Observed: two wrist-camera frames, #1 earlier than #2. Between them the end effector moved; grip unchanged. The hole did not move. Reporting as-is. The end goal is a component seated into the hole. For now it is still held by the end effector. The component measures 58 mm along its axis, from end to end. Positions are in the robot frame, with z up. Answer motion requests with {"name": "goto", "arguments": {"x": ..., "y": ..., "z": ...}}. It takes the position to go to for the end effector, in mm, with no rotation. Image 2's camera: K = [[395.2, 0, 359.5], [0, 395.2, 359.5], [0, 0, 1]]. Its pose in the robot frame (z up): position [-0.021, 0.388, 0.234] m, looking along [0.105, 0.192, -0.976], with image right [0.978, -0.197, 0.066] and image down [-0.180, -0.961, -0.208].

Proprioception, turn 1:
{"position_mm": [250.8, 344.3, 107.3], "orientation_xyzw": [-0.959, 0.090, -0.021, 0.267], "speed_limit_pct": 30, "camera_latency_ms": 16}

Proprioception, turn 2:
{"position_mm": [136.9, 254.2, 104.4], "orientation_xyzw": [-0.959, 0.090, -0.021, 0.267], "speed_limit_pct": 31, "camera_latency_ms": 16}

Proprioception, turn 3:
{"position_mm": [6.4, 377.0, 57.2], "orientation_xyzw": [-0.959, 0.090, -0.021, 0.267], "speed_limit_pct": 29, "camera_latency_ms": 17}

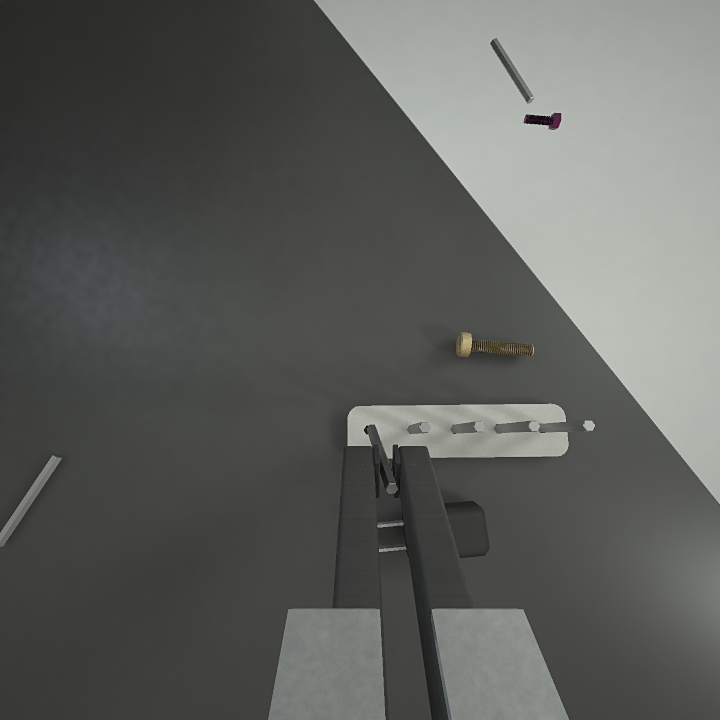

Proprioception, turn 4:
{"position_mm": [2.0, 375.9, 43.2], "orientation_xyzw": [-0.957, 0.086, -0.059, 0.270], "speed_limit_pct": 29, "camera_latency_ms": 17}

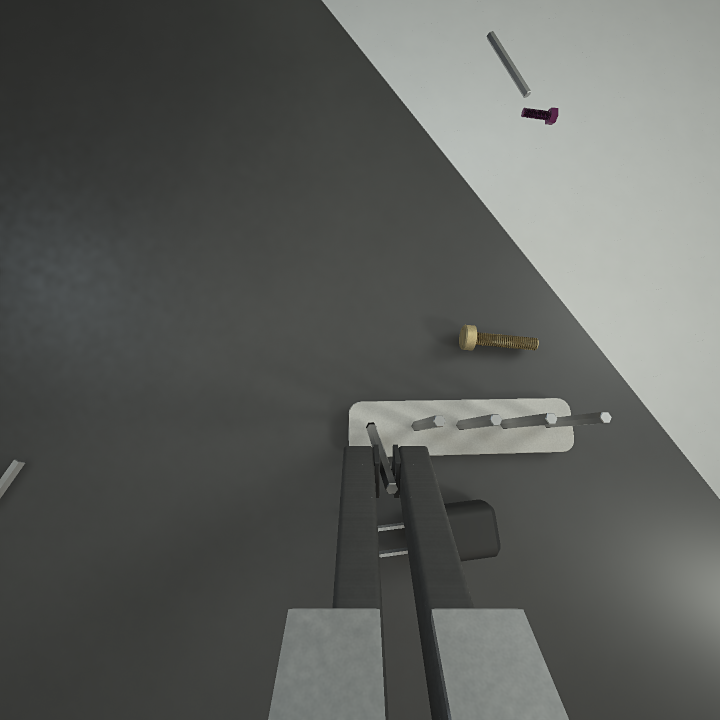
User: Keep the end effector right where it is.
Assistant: {"name": "goto", "arguments": {"x": 2.0, "y": 375.9, "z": 43.2}}
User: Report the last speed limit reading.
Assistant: 29%
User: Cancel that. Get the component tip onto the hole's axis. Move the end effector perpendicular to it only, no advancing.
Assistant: {"name": "goto", "arguments": {"x": 2.2, "y": 376.9, "z": 43.2}}
